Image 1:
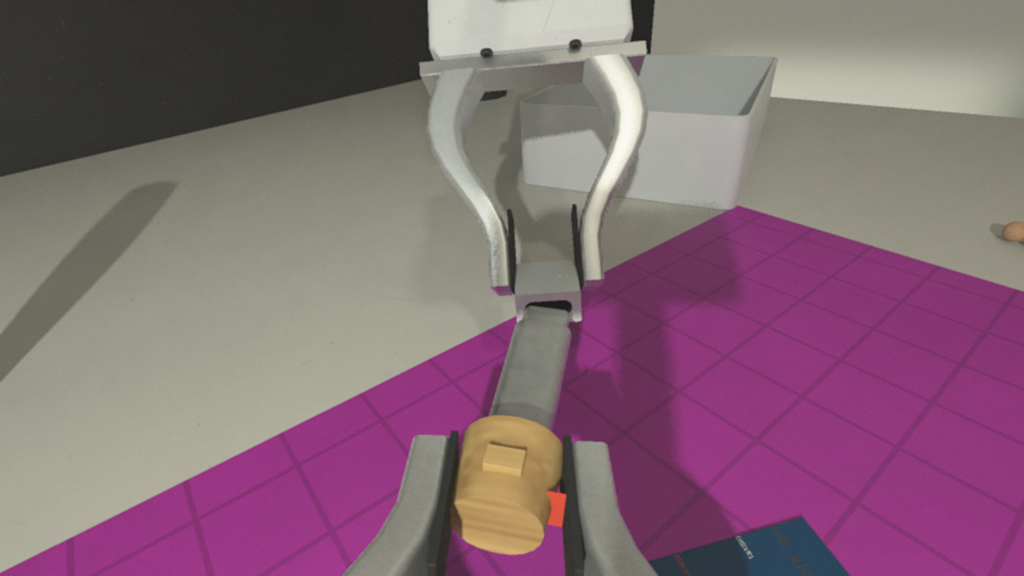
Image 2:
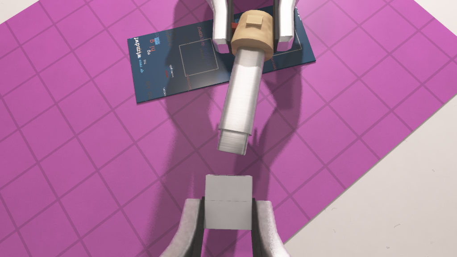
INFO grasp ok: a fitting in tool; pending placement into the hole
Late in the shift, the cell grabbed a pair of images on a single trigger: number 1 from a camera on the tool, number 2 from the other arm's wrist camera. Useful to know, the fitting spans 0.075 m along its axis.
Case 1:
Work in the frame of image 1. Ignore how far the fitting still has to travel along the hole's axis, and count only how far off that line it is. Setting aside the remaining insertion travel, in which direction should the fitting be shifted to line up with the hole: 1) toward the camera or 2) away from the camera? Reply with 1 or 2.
2

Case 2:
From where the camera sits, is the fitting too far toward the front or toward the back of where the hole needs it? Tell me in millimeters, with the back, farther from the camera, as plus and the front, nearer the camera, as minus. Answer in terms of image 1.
-5.0 mm

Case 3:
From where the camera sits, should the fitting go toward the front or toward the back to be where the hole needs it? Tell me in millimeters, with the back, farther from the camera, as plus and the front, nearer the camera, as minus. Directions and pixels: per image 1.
+5.0 mm

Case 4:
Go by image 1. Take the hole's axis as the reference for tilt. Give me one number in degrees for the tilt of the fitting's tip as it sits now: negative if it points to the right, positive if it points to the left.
-10°

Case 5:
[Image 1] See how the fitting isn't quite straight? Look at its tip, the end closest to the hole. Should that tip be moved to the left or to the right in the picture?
Left

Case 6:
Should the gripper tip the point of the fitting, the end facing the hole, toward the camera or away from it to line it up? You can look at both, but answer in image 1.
Away from it

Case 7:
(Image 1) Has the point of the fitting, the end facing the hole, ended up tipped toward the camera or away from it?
Toward the camera

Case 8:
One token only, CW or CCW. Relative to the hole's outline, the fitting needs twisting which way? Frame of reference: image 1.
CCW

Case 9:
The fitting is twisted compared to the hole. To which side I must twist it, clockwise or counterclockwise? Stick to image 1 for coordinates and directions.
Counterclockwise

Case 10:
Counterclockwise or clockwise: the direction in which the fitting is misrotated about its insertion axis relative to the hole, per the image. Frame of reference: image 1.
clockwise
